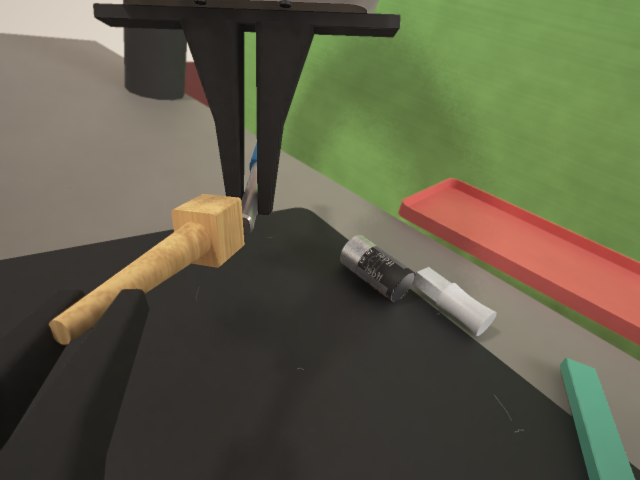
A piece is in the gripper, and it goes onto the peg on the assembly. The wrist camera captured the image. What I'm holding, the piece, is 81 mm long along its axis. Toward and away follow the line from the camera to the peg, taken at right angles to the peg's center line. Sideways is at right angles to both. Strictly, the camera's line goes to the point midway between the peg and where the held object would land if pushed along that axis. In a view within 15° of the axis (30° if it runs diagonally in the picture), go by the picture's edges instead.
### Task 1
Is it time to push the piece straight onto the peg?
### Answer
No. Swing the piece's rear end 20° right and 4° away from the camera, pivoting on its leading end. Shift the piece 9.0 mm right and 4.5 mm away from the camera. Then push it straight on.

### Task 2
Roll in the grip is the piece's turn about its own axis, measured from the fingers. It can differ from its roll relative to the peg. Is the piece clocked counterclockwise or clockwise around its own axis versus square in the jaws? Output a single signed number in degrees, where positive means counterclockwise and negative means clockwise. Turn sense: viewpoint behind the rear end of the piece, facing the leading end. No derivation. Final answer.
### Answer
-2

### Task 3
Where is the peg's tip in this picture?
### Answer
(244, 225)

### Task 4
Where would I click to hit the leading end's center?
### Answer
(223, 220)

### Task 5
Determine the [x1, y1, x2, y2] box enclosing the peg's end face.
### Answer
[237, 217, 250, 233]

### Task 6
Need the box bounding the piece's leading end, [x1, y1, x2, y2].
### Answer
[201, 193, 244, 246]

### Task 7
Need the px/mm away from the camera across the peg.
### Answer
1.9

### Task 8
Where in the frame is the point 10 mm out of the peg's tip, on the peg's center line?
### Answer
(240, 238)

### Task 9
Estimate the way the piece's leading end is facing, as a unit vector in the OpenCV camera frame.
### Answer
[0.28, -0.38, 0.88]

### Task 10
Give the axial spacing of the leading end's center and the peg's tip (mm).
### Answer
7.4 mm
